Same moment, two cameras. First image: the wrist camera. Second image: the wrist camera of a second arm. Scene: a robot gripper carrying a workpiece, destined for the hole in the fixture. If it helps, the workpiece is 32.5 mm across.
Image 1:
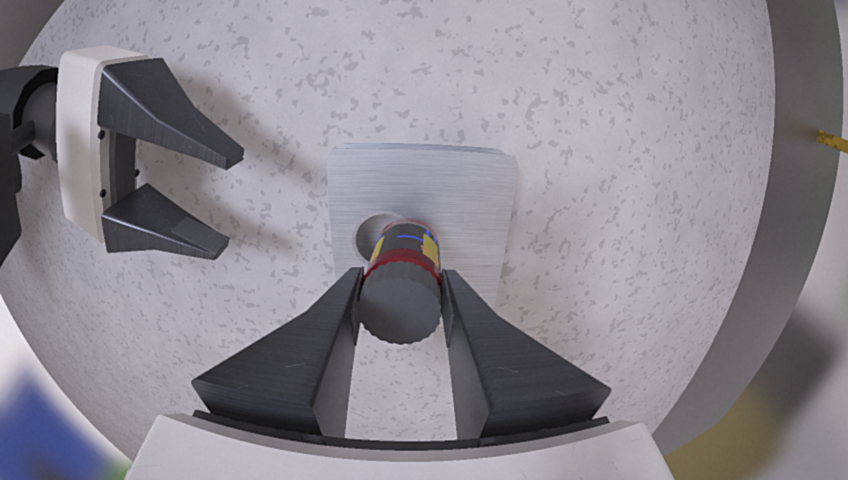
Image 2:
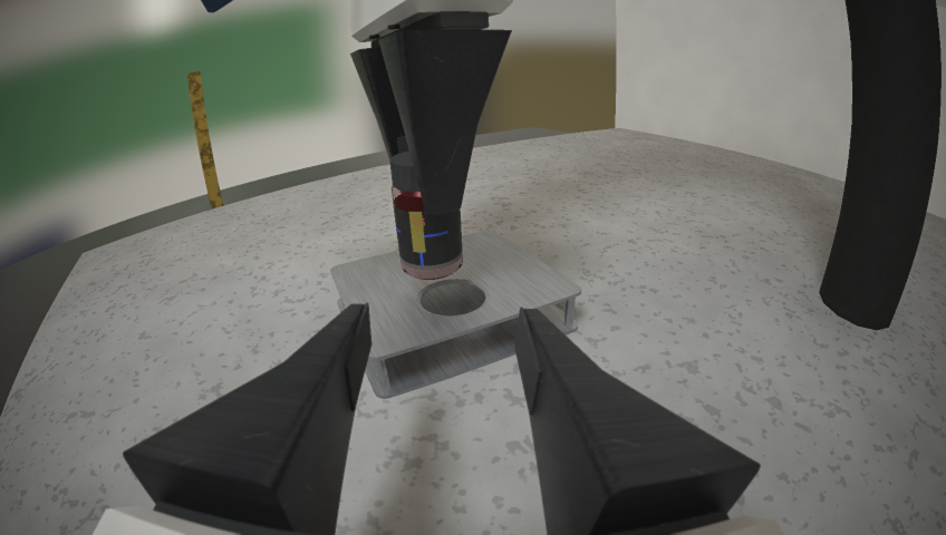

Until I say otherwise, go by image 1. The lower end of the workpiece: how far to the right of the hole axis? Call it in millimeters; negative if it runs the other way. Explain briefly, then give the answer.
Leading end at (408, 245), hole at (384, 242)
Gap along the axis ≈ 13.1 mm
Pushed straight in, it lands at (408, 235)
Its miss has a component of 23.6 px to the right
Scale that way ≈ 1.75 px/mm
Offset = 23.6 / 1.75 = 13.5 mm
Final answer: 13.5
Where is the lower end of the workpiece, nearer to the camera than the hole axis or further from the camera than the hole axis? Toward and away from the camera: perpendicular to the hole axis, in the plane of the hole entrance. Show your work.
Image 1: leading end at (408, 245), hole at (384, 242)
Image 2: leading end at (432, 265), hole at (452, 296)
Let g be the gap along the axis, d the offset away from image 1's camera, and s the offset to the right in image 1
s ≈ 13.5 mm
In image 1 it looks -0.3 mm out along the axis: 0.44 g + 0.89 d - 0.08 s = -0.3
In image 2 it looks 16.9 mm out along the axis: 0.86 g + 0.16 d + 0.48 s = 16.9
Solving: g = 13.2 mm, d = -5.6 mm
Final answer: nearer
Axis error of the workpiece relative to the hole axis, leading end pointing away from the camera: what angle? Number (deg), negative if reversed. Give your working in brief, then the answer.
If it were straight, the workpiece would be seen about 26° from end-on
It's seen about 25° from end-on
Its rear end leans 26 - 25 = 1° nearer to the camera, so its leading end points further from the camera
Final answer: 1
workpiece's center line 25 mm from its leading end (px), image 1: (405, 268)
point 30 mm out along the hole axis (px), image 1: (379, 269)
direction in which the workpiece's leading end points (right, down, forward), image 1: [0.01, -0.40, 0.92]
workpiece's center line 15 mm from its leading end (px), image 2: (429, 239)
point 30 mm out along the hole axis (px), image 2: (448, 242)
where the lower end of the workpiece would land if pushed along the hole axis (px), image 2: (434, 287)
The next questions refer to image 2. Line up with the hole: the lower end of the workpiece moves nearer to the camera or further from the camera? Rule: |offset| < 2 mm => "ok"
nearer
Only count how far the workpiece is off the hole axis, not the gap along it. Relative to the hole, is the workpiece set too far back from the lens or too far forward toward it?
Too far back from the lens, 11.3 mm.
